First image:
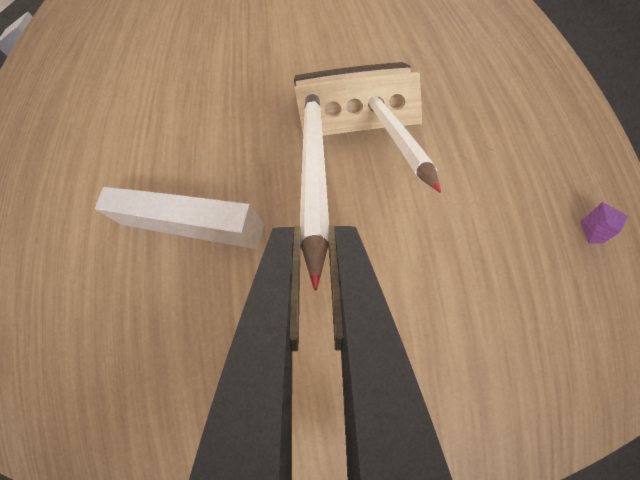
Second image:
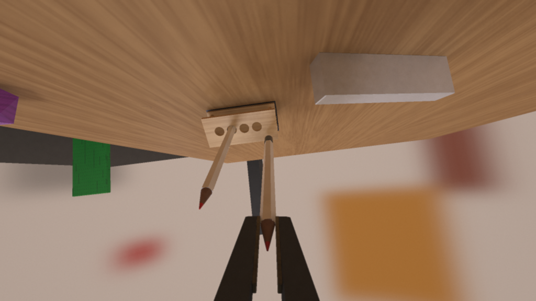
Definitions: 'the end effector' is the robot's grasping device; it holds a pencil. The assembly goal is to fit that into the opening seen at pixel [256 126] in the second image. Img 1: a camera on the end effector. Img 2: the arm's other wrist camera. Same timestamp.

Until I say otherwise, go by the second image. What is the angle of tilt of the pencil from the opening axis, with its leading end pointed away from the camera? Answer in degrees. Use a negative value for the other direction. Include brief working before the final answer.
Leading end at (268, 138)
50 mm back along its center line: (268, 159)
If it were straight, that would be at (268, 164)
The difference has a component of 4.9 px closer to the camera
At about 1.03 px/mm, that's 4.9 / 1.03 = 4.8 mm
Its rear end leans asin(4.8 / 50) = 6° that way, so its leading end points farther from the camera
So: +6
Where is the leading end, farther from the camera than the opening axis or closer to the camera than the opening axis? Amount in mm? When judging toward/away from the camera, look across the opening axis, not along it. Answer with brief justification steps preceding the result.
The second image: leading end at (268, 138), opening at (256, 126)
The first image: leading end at (312, 100), opening at (333, 109)
Let g be the gap along the axis, d the offset away from the second image's camera, and s the offset to the right in the second image
s ≈ 13.5 mm
In the second image it looks 10.6 mm out along the axis: 0.38 g + 0.92 d - 0.07 s = 10.6
In the first image it looks -8.3 mm out along the axis: 0.25 g - 0.92 d - 0.31 s = -8.3
Solving: g = 11.8 mm, d = 7.7 mm
So: farther, 7.7 mm
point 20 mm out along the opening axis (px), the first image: (335, 117)
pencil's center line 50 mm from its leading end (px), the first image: (312, 134)
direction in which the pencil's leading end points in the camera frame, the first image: [-0.02, -0.67, 0.75]
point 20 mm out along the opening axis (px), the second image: (255, 134)
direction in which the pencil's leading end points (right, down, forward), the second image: [0.01, -0.39, 0.92]
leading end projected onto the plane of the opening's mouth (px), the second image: (268, 134)
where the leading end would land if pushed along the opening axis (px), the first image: (312, 96)
